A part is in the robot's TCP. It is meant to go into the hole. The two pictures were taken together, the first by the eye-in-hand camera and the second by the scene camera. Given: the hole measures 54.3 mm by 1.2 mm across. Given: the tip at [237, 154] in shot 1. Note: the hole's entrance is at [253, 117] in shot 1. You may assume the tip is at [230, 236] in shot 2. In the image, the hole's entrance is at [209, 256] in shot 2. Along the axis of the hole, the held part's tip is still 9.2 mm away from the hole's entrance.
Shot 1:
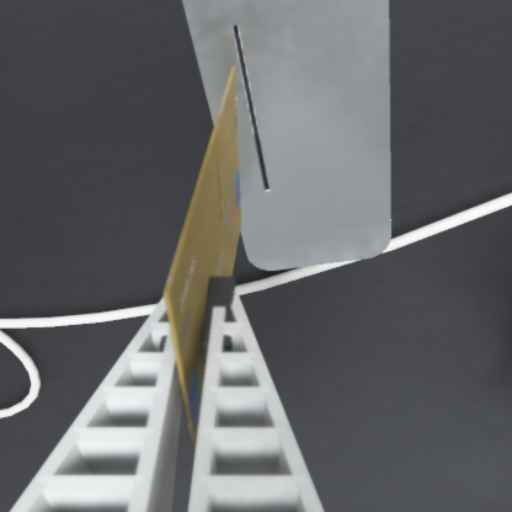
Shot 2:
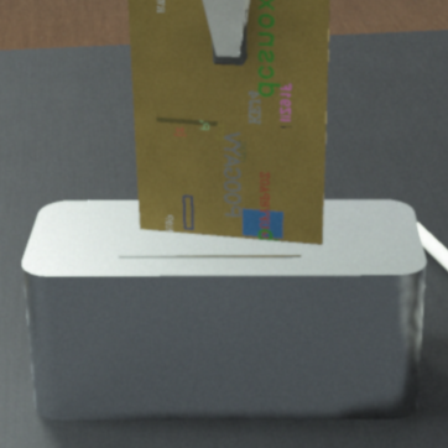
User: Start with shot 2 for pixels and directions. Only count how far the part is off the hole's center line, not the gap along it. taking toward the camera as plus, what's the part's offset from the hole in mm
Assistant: +6.1 mm
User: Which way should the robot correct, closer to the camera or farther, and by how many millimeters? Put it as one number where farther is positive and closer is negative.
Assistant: +6.1 mm
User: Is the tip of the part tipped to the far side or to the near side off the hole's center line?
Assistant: Far side
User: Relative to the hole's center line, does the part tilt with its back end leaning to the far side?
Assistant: No
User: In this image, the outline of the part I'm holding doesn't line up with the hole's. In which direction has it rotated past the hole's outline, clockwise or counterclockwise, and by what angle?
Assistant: Clockwise, 10°.
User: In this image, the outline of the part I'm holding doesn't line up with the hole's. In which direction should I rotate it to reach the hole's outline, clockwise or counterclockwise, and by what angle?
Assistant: Counterclockwise, 10°.
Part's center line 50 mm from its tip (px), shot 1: [212, 265]
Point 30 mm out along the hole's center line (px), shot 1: [251, 169]
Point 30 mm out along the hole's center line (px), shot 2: [207, 162]
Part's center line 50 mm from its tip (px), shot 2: [228, 77]
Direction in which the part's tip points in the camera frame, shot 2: [0.01, 0.84, 0.54]
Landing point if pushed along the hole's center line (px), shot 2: [230, 265]
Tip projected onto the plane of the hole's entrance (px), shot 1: [238, 139]
